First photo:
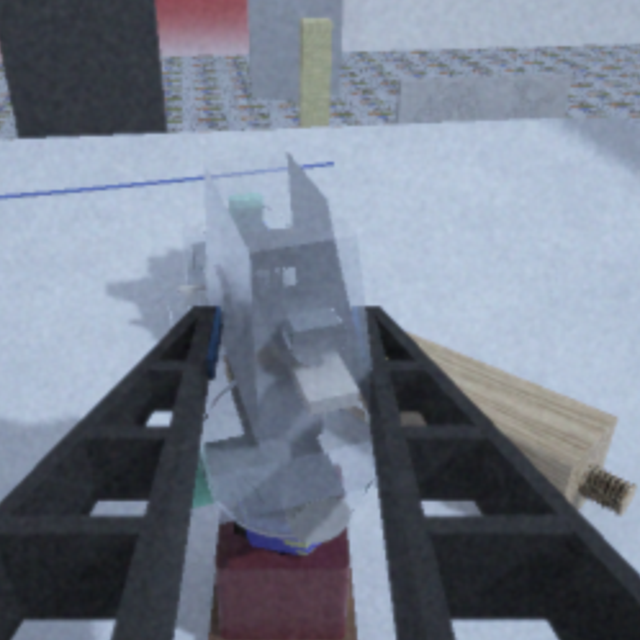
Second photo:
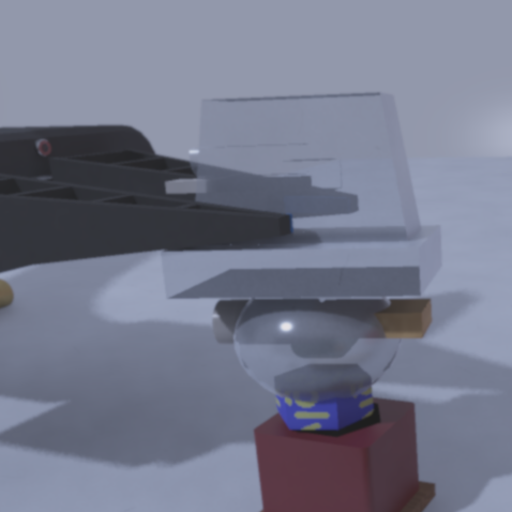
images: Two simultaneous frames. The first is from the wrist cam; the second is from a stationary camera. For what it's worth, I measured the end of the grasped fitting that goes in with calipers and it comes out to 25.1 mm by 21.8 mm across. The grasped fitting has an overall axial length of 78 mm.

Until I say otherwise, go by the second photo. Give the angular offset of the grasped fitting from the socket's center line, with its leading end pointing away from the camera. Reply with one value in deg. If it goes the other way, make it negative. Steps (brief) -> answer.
If it were straight, the grasped fitting would be seen about 67° from end-on
It's seen about 70° from end-on
Its tail end leans 70 - 67 = 3° further from the camera, so its leading end points nearer to the camera
So: -3

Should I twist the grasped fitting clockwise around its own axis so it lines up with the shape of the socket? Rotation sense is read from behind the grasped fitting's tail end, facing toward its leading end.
Yes

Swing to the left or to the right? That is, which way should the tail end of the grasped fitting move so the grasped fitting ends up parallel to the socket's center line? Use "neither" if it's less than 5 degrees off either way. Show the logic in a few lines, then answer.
Leading end at [325, 414]
50 mm back along its center line: [309, 217]
If it were straight, that would be at [307, 218]
The difference has a component of 2.0 px to the right
At about 4.27 px/mm, that's 2.0 / 4.27 = 0.5 mm
Its tail end leans asin(0.5 / 50) = 1° that way, so its leading end points to the left
So: neither

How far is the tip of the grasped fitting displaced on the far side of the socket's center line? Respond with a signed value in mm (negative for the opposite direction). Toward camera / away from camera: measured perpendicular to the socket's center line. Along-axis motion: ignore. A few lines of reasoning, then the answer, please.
The second photo: leading end at [325, 414], socket at [336, 416]
The first photo: leading end at [291, 515], socket at [282, 511]
Let g be the gap along the axis, d the offset away from the second photo's camera, and s the offset to the right in the second photo
s ≈ -2.8 mm
In the second photo it looks 0.9 mm out along the axis: 0.92 g + 0.39 d = 0.9
In the first photo it looks 1.9 mm across the axis (right is positive): -0.86 d - 0.51 s = 1.9
Solving: g = 1.2 mm, d = -0.5 mm
So: -0.5

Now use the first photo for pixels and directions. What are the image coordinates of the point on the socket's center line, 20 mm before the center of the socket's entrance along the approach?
[282, 446]

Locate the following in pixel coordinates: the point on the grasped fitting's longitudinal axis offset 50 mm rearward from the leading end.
[279, 331]

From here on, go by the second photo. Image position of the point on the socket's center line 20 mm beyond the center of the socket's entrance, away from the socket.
[330, 342]

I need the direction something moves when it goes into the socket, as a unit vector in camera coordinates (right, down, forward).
[0.04, 0.96, 0.28]

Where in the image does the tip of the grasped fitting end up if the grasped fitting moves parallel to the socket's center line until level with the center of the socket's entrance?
[325, 418]

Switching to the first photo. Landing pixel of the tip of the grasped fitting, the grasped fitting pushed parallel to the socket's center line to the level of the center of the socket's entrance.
[291, 518]

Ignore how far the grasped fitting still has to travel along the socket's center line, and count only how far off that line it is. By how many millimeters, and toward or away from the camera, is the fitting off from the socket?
2.1 mm toward the camera.

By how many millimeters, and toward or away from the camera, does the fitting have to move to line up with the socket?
2.1 mm away from the camera.
